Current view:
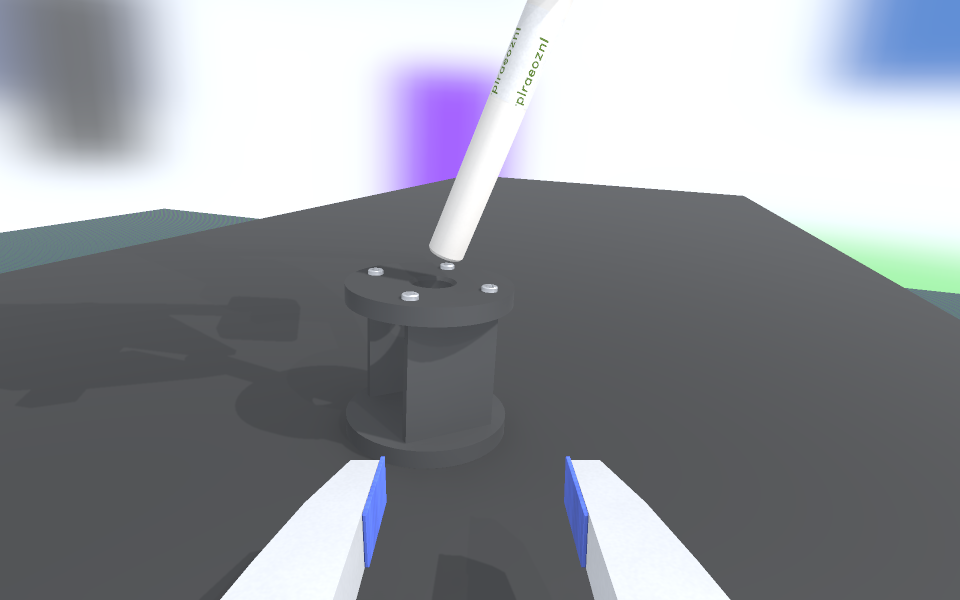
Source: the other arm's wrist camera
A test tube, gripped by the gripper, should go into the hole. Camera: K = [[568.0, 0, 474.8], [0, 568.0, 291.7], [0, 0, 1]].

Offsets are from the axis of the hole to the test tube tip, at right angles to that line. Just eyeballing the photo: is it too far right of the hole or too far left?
It's too far right.
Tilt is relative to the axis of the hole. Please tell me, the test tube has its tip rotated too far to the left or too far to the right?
Too far to the left.
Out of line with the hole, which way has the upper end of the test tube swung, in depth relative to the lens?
Toward the lens
